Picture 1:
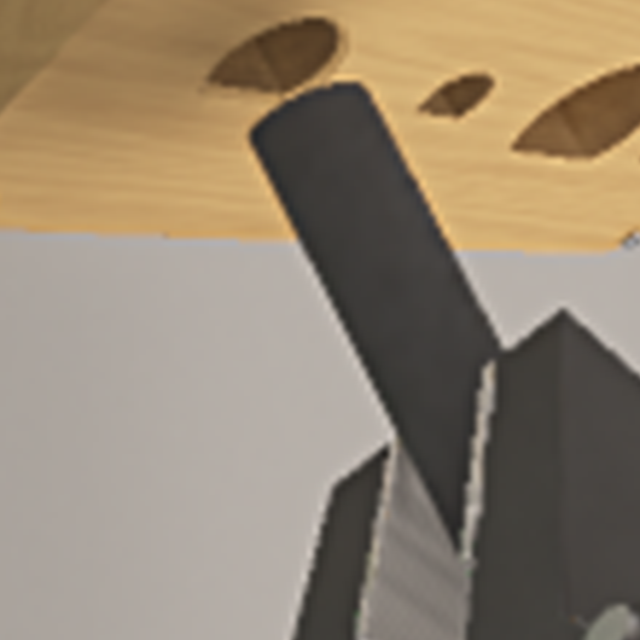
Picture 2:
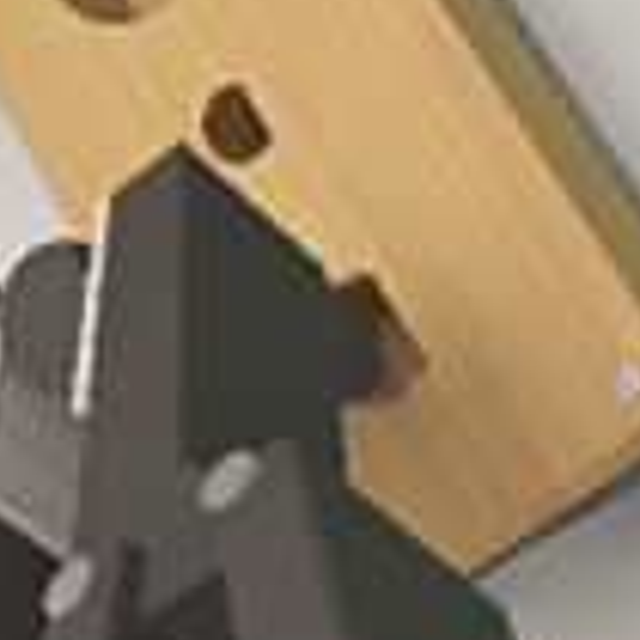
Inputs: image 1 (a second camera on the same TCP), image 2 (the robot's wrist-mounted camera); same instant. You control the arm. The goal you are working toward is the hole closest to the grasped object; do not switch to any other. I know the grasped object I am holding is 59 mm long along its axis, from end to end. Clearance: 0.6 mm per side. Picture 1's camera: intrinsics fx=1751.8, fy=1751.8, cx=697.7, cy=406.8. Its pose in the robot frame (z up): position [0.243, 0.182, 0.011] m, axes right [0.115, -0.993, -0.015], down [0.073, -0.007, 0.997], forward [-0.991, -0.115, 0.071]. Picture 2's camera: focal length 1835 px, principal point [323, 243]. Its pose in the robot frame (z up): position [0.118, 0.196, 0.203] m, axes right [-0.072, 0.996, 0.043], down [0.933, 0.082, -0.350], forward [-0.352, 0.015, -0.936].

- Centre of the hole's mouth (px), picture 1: [277, 69]
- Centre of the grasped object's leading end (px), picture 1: [307, 119]
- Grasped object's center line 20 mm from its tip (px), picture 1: [391, 282]
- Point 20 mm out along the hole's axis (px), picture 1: [362, 222]
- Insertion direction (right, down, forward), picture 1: [-0.50, -0.84, 0.20]
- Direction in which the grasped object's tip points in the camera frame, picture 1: [-0.47, -0.87, 0.14]
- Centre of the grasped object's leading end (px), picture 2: [338, 346]
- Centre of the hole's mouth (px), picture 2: [367, 337]
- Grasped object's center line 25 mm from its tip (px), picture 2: [238, 336]
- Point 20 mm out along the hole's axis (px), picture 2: [289, 340]
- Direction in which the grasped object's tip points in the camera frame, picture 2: [0.44, 0.10, 0.90]
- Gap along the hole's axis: 7.3 mm
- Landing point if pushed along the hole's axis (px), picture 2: [365, 345]
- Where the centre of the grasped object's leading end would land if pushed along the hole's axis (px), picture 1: [277, 64]
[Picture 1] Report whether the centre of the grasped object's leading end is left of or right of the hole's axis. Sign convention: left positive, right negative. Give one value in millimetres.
-0.3
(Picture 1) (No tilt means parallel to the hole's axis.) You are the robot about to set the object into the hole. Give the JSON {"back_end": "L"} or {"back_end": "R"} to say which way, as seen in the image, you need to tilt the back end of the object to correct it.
{"back_end": "R"}
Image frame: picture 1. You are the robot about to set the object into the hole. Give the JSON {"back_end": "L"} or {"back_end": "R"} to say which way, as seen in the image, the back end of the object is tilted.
{"back_end": "L"}
